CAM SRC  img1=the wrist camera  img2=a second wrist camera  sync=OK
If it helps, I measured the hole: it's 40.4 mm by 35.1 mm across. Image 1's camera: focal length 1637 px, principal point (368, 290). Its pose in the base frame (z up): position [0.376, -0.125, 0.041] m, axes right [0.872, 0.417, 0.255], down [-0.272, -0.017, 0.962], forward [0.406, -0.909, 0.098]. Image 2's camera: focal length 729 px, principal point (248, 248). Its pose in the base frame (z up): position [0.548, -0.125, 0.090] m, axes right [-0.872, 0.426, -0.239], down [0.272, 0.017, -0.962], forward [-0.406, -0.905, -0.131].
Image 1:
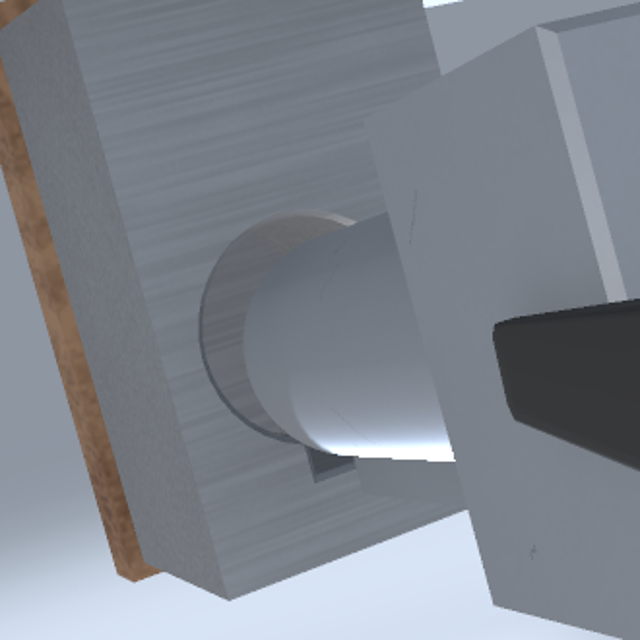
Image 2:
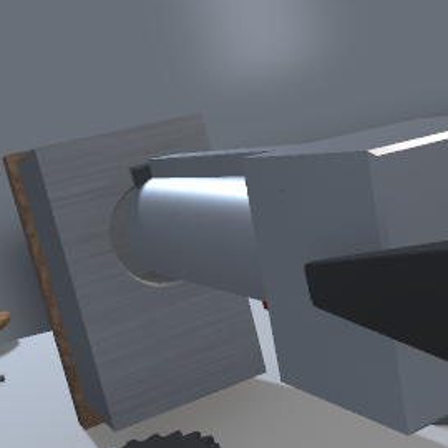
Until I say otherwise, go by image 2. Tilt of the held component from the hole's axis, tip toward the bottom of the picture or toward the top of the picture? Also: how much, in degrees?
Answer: 4° up

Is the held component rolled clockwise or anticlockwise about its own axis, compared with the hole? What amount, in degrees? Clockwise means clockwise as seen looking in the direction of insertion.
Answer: 2° clockwise

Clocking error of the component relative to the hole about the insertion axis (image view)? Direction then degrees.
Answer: CW 2 deg

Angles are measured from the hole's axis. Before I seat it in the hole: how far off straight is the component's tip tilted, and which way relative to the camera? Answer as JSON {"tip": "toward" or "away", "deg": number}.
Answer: {"tip": "toward", "deg": 5}

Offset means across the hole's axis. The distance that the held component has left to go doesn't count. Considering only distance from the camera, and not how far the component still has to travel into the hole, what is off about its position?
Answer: It is too close to the camera

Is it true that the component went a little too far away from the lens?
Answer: No

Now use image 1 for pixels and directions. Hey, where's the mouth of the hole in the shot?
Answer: (310, 326)

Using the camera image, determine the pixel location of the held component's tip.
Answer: (349, 343)

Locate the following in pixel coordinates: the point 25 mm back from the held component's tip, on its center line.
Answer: (406, 335)

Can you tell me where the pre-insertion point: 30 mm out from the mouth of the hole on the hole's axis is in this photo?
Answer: (392, 327)

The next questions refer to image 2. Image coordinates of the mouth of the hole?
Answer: (162, 232)

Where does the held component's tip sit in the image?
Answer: (172, 224)

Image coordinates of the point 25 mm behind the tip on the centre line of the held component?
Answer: (208, 228)

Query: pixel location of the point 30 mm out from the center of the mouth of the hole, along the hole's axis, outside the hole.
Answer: (194, 231)

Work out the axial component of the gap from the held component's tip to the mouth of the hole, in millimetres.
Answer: 13

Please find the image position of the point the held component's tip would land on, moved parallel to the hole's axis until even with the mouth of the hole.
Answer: (160, 224)

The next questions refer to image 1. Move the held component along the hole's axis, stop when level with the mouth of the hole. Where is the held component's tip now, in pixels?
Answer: (315, 342)

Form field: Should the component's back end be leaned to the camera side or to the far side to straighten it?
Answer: The back end should be leaned 6° to the far side.

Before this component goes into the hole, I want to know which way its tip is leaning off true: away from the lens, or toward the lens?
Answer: Away from the lens
